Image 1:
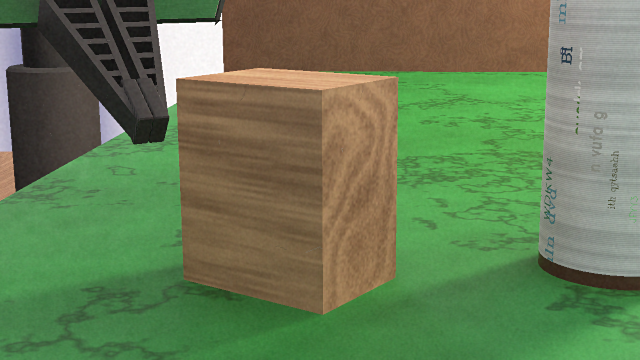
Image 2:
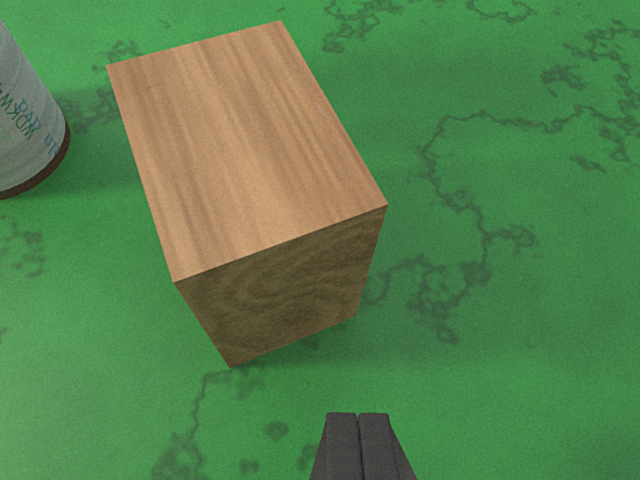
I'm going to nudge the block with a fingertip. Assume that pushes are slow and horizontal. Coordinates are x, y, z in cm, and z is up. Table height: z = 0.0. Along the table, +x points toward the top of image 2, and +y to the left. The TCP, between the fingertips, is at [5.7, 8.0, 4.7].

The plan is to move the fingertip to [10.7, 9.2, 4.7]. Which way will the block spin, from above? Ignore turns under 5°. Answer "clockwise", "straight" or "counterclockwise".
counterclockwise

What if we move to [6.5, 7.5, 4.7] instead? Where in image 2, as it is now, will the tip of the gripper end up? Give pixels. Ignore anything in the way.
[377, 395]

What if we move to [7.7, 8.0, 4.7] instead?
[355, 342]
